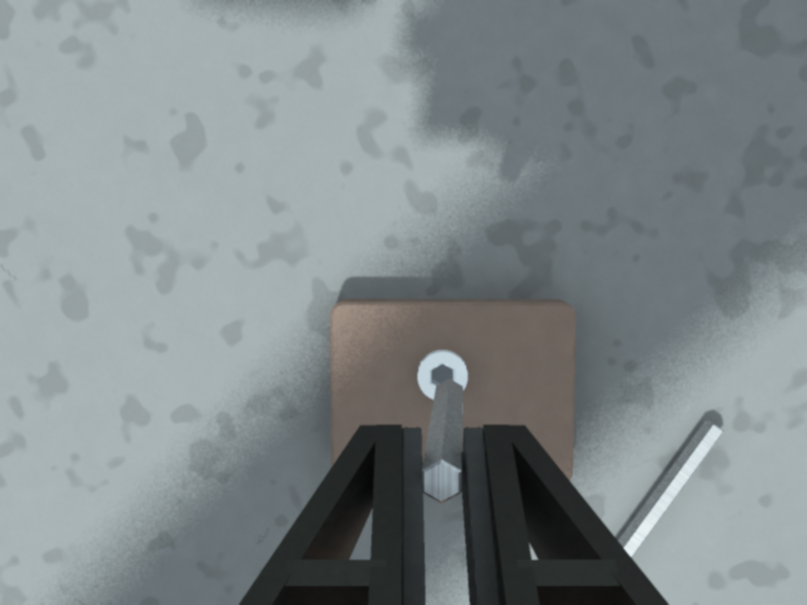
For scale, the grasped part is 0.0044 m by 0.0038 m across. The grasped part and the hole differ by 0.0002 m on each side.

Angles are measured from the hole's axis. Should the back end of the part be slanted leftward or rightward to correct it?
It should be slanted rightward.
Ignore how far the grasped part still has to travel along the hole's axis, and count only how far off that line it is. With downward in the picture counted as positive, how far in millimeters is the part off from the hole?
-5.3 mm
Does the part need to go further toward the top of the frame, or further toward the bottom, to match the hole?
Further toward the bottom
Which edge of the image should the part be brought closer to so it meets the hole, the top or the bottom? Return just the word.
bottom
